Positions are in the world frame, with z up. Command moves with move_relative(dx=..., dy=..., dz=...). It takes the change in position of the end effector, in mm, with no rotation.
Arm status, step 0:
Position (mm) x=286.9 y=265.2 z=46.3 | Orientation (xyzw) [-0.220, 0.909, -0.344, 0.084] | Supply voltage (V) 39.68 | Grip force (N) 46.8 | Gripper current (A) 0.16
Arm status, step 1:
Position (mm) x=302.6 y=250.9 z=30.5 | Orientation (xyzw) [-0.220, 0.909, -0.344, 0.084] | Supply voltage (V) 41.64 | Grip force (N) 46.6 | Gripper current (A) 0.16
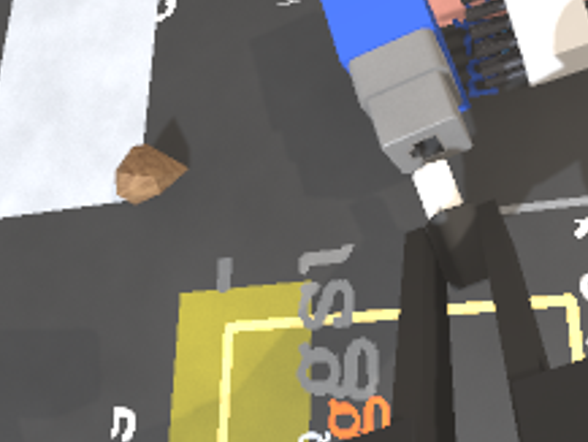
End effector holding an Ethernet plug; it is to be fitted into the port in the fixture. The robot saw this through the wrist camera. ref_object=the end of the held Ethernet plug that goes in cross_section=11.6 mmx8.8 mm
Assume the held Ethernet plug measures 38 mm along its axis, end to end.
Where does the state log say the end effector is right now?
x=302.6 y=250.9 z=30.5
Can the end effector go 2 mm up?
move_relative(dx=0.0, dy=0.0, dz=2.0)
